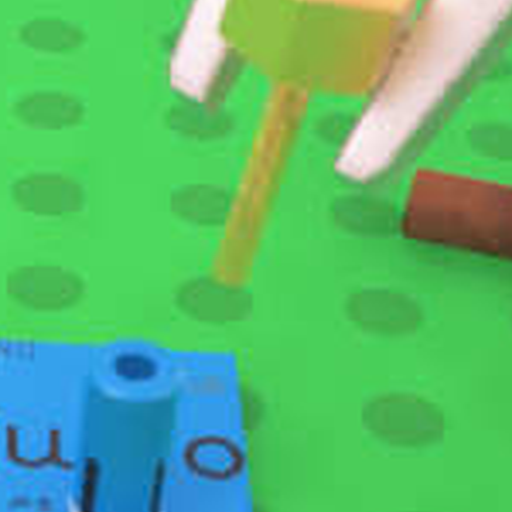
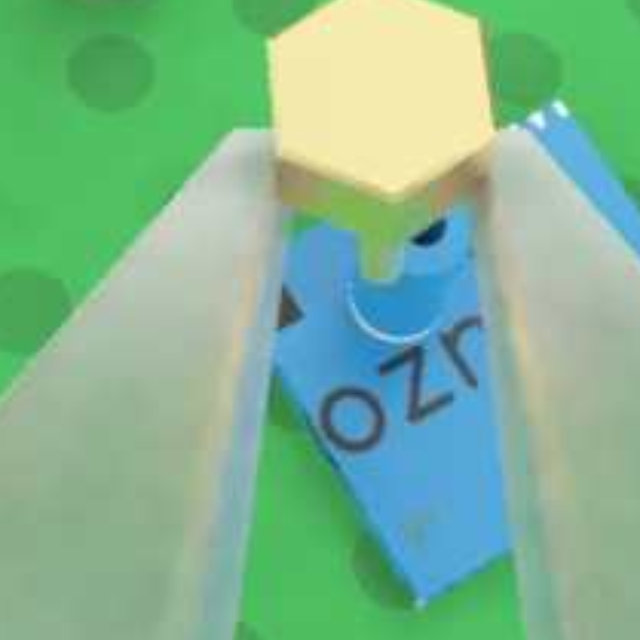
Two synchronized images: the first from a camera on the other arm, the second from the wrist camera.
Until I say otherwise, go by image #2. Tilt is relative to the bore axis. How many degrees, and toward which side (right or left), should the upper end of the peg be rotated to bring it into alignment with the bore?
6° to the right

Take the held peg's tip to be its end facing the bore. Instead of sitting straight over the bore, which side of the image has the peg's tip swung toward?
Right

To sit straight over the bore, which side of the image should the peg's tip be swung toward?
Left

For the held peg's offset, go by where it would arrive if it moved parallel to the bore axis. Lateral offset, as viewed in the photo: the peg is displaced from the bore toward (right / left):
Left

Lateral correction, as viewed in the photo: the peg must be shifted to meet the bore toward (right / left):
Right

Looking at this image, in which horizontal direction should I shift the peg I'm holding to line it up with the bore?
To the right.

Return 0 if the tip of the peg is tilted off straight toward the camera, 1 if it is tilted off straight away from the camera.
1

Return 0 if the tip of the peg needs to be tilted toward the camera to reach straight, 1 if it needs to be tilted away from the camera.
0

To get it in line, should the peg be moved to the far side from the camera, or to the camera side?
To the far side from the camera, 9.9 mm.
